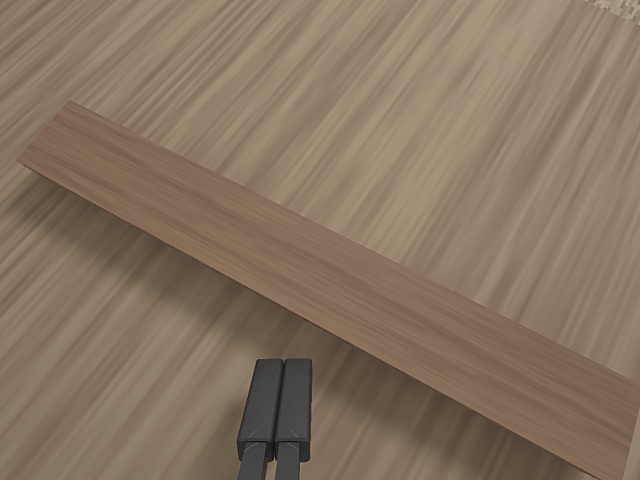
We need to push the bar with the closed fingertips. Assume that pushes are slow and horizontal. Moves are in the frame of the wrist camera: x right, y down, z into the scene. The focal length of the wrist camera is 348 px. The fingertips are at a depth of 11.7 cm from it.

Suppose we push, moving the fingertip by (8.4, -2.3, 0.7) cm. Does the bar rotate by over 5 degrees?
Yes.
